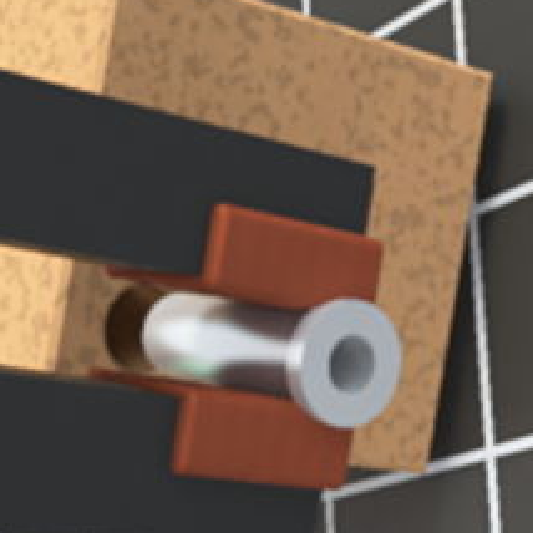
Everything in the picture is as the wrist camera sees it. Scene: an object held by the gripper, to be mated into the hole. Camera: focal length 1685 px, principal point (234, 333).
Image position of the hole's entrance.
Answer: (146, 329)
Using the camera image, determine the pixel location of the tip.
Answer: (178, 334)
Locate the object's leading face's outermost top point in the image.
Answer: (185, 294)
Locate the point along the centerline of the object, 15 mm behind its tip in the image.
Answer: (265, 349)
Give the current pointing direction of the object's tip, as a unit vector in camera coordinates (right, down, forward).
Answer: [-0.57, -0.09, 0.82]
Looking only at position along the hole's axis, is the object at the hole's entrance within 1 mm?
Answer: No
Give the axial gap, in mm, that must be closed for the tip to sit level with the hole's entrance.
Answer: 6.2 mm
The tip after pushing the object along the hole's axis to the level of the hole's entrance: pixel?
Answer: (146, 329)
